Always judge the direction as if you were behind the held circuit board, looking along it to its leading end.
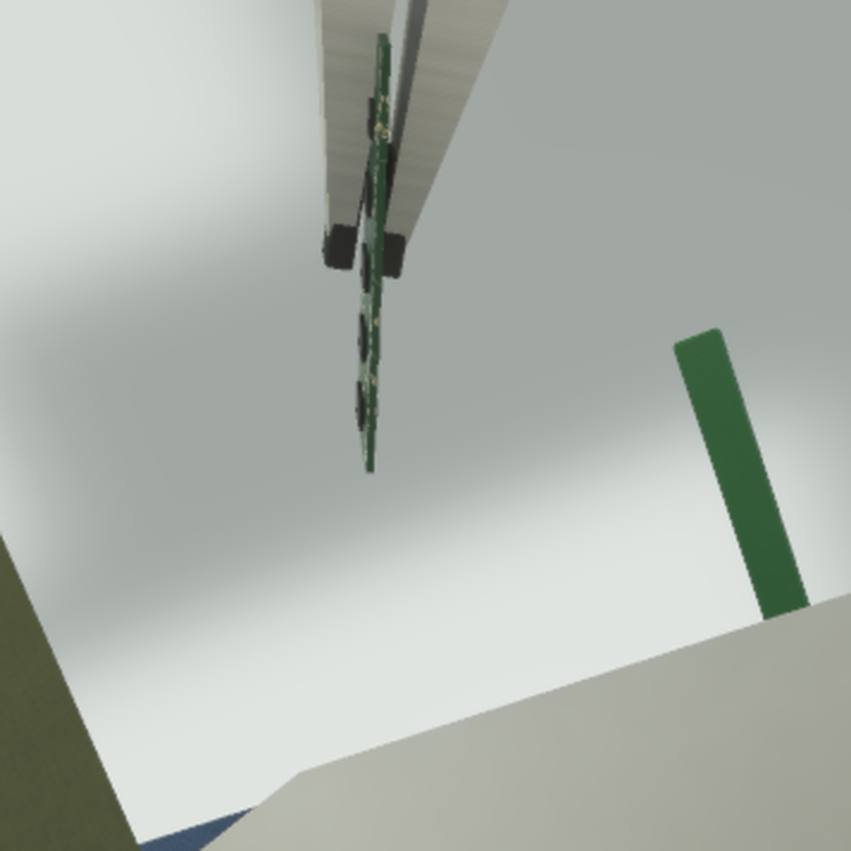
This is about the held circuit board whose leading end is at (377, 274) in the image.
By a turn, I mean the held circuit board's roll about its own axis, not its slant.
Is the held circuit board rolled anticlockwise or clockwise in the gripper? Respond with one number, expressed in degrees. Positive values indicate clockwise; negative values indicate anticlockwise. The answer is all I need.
6
